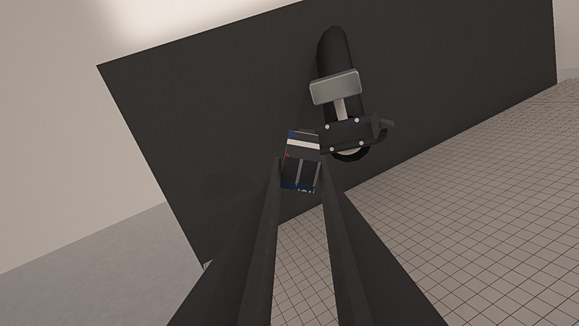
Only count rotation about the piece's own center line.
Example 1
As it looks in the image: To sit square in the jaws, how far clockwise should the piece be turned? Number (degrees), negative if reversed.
-11.8

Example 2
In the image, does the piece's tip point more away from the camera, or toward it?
Away

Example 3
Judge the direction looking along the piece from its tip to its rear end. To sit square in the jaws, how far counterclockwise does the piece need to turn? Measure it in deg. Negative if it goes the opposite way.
-11.8
